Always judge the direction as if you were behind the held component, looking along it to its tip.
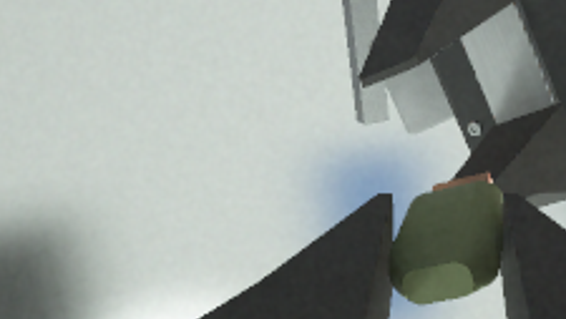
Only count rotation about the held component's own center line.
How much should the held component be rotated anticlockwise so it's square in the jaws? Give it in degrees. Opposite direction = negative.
-16
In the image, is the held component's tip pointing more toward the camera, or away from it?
away
